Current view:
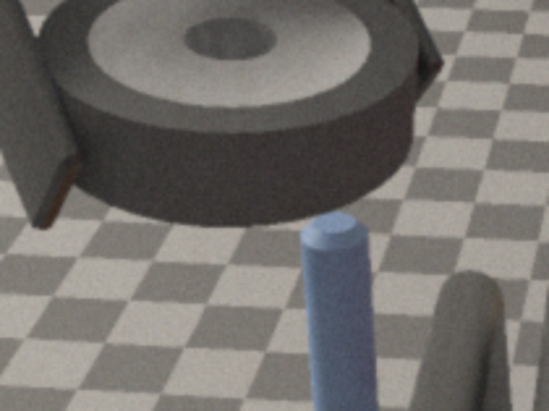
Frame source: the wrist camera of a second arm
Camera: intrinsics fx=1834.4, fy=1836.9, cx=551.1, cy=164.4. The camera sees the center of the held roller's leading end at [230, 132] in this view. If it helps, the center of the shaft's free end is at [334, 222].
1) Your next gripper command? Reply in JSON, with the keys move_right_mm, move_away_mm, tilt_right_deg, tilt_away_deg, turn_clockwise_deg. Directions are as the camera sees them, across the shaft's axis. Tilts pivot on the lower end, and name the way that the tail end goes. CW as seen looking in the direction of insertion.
{"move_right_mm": 11.8, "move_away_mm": 14.9, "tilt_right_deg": -5, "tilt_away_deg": 4, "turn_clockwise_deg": 0}
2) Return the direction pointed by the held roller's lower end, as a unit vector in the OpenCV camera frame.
[-0.09, 0.86, 0.51]
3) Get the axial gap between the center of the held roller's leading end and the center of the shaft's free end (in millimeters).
21
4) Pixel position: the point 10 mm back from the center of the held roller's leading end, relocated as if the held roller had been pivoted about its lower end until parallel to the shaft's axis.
[223, 54]
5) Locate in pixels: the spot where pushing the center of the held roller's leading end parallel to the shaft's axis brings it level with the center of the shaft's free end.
[245, 288]
